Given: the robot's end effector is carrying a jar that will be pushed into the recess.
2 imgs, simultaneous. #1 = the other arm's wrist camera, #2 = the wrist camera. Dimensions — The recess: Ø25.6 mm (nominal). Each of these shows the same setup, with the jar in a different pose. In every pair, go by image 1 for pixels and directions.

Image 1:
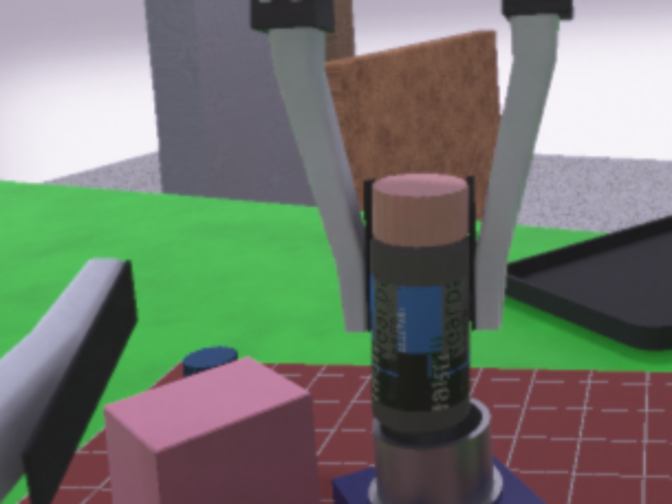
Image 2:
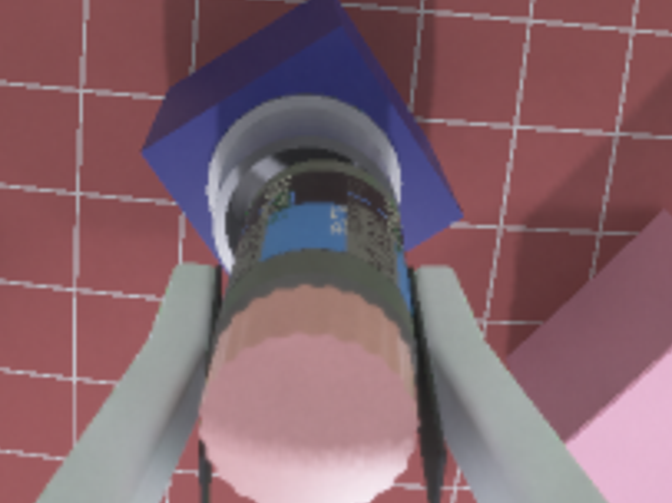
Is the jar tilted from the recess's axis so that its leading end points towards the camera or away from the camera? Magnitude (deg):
Away, 0.8 deg
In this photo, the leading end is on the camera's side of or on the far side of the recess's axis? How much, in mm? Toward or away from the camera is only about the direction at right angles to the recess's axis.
Far side, 1.0 mm
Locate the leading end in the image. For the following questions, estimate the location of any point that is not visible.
(421, 415)
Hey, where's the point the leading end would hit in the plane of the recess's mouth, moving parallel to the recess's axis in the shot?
(421, 418)
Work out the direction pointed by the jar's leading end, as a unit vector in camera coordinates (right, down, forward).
[0.00, 0.99, 0.10]

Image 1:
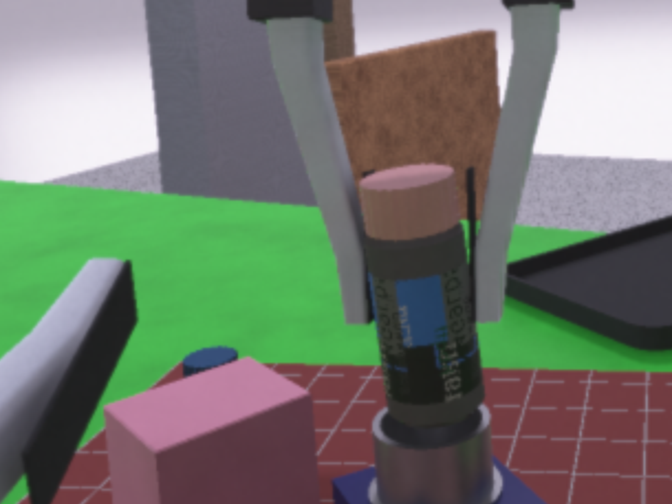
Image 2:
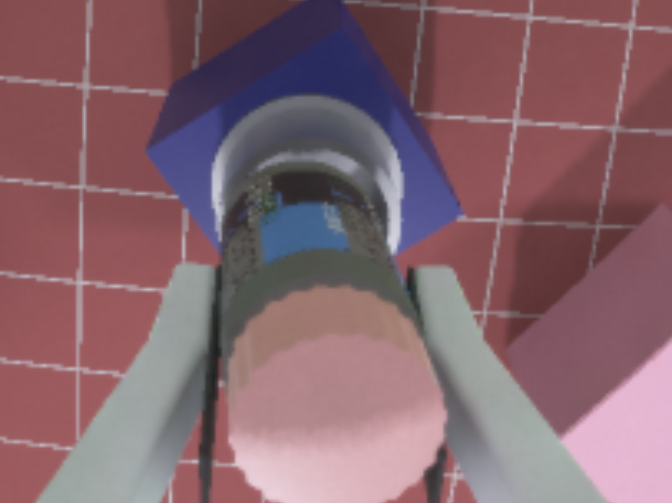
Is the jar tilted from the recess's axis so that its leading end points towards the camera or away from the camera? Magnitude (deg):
Away, 0.6 deg
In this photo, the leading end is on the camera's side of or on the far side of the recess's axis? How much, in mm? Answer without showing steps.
Camera's side, 0.9 mm
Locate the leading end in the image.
(437, 407)
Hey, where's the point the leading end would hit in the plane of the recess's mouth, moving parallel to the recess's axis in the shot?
(438, 420)
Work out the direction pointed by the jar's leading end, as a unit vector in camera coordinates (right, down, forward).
[0.12, 0.99, 0.10]
